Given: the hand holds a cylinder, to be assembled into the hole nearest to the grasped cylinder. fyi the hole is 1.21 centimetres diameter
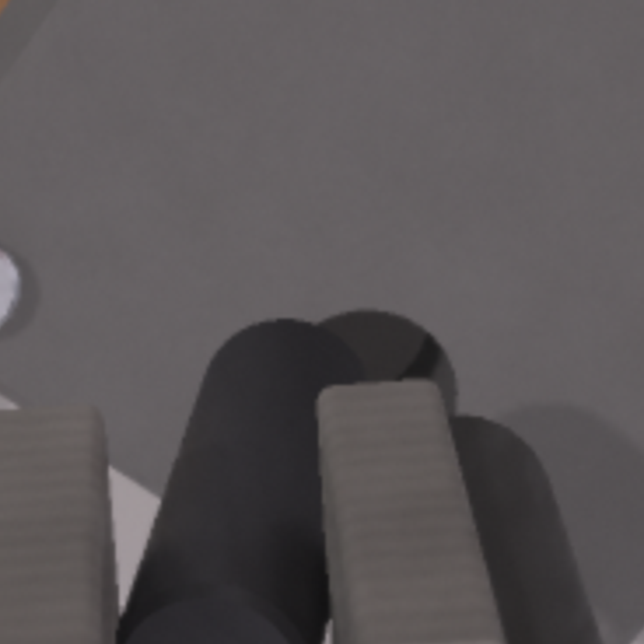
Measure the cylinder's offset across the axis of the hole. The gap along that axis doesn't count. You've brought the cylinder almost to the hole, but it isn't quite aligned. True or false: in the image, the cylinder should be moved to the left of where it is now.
False
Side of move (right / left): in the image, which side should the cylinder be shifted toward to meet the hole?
Right
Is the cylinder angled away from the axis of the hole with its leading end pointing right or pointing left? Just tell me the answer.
right
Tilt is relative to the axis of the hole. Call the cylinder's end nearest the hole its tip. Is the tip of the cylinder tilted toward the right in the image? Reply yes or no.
yes
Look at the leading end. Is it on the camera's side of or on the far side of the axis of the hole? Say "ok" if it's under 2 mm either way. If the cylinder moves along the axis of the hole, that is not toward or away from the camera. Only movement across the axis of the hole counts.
camera's side
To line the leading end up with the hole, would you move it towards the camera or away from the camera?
away
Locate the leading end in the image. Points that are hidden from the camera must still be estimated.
[287, 397]
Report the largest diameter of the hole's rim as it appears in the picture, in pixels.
187 px
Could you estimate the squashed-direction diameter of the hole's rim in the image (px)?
175 px
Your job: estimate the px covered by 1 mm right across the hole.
15.5
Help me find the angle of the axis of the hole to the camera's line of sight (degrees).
19°
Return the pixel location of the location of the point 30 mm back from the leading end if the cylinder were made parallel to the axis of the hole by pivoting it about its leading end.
[325, 586]
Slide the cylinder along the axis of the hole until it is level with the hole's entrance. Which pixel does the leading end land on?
[266, 291]
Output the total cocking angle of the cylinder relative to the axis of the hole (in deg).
9°
